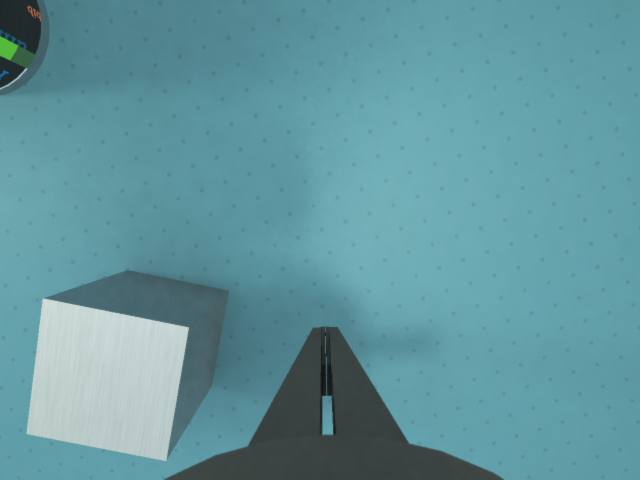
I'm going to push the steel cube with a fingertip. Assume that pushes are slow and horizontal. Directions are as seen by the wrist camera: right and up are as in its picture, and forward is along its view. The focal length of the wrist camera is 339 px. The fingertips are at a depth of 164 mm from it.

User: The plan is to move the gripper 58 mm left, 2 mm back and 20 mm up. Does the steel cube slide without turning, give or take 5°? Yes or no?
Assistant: No

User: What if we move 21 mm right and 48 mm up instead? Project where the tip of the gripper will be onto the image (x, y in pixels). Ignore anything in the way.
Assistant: [368, 238]

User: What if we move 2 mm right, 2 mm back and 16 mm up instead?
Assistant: [329, 305]
